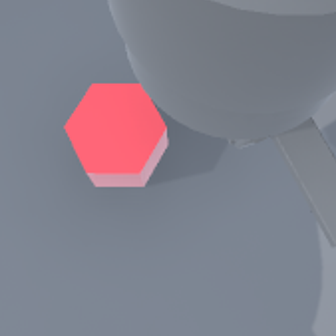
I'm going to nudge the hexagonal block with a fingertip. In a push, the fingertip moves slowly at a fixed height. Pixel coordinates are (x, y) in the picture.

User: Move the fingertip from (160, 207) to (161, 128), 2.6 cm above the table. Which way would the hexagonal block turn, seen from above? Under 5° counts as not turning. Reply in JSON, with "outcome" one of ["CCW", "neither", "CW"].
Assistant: {"outcome": "CCW"}
